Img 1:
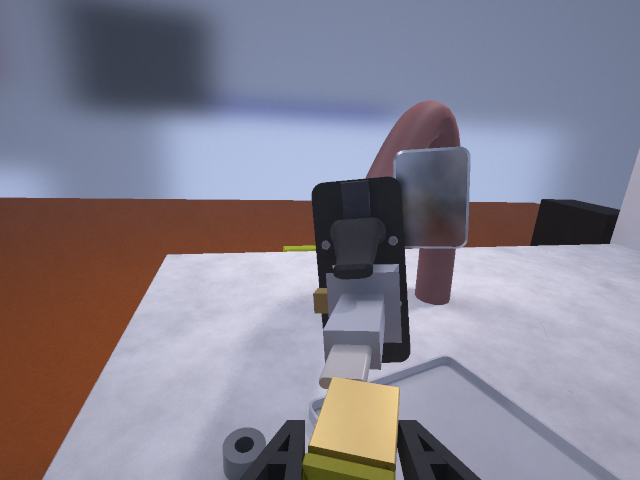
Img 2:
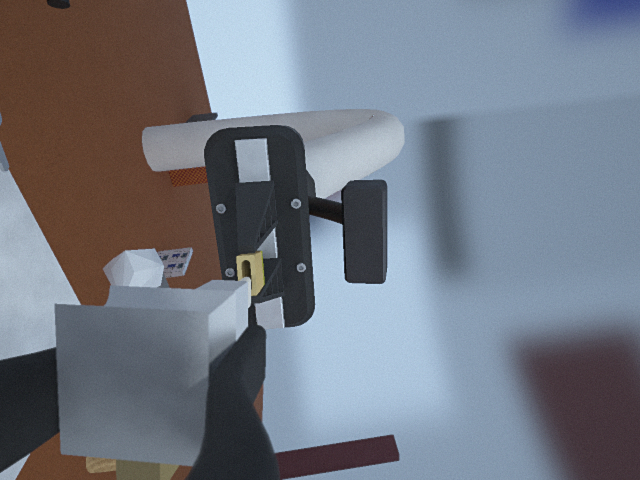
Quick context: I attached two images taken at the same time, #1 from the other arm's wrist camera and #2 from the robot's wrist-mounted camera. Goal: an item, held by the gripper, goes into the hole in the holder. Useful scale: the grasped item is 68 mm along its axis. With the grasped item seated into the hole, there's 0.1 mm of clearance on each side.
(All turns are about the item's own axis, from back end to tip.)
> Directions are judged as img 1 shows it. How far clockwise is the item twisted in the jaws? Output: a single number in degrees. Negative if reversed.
1

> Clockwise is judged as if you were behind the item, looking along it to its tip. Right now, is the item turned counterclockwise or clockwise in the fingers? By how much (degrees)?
counterclockwise, 1°
